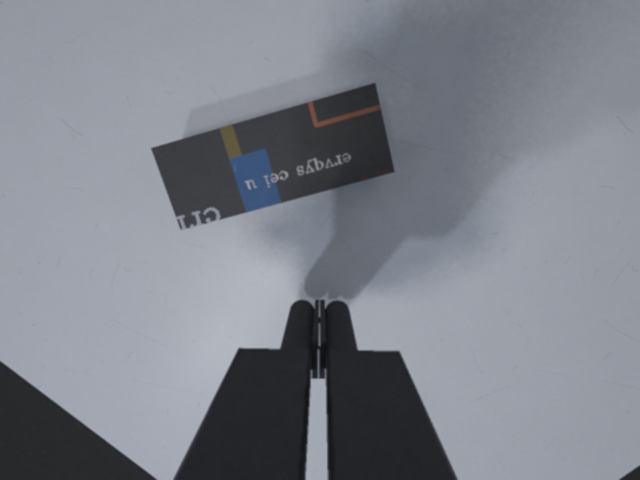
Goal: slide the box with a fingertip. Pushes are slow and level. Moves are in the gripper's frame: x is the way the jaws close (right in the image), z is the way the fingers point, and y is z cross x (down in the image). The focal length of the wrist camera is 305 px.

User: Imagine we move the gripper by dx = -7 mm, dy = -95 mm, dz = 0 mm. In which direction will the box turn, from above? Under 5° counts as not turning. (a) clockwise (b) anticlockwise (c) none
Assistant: b

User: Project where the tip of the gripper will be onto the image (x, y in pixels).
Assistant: [308, 119]

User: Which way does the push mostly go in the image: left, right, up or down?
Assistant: up

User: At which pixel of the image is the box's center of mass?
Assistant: [277, 161]

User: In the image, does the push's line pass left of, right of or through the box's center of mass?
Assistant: Right of it

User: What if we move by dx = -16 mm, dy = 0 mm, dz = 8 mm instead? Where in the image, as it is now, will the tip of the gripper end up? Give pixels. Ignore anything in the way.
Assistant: [290, 307]
